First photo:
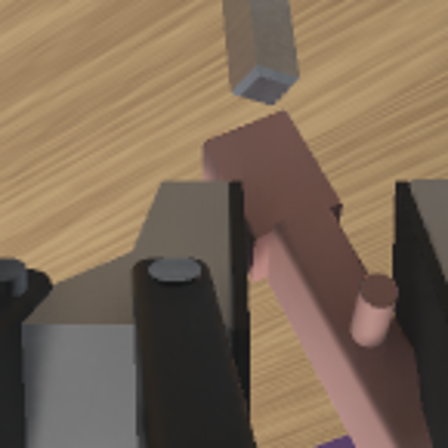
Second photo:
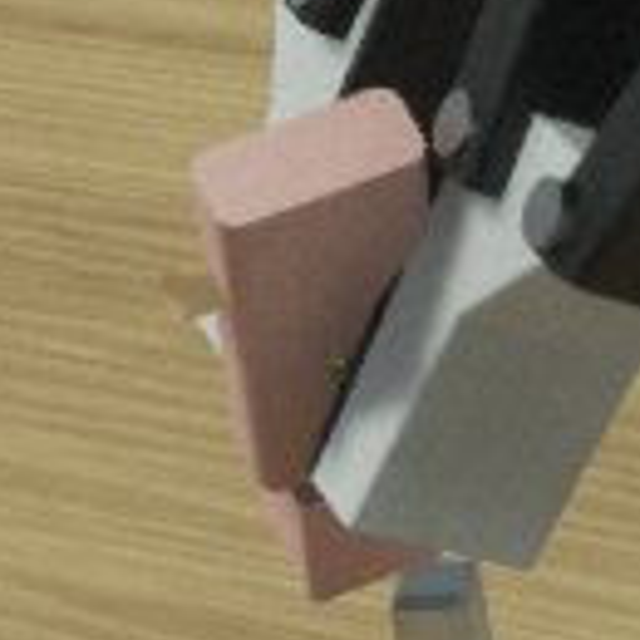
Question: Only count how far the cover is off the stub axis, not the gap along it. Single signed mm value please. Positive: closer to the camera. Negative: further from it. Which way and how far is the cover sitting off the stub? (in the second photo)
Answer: -1.7
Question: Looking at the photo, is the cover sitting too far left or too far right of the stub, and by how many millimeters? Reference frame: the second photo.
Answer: Too far left, 5.2 mm
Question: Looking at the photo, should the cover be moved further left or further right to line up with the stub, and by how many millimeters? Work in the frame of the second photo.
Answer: Further right, 5.2 mm
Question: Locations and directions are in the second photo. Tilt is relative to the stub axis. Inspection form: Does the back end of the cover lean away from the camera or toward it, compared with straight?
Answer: The back end leans 22° toward the camera.
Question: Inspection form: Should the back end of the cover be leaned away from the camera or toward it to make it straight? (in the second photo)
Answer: The back end should be leaned 22° away from the camera.
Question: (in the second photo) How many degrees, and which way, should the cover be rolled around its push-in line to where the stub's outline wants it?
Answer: 30° clockwise.
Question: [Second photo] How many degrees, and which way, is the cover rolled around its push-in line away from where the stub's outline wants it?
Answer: 30° counterclockwise.
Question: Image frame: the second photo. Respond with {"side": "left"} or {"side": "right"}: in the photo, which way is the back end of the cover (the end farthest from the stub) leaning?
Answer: {"side": "right"}
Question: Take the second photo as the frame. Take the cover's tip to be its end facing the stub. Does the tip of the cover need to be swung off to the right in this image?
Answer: Yes.
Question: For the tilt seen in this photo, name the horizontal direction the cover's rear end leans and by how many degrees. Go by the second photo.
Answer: Right, 3°
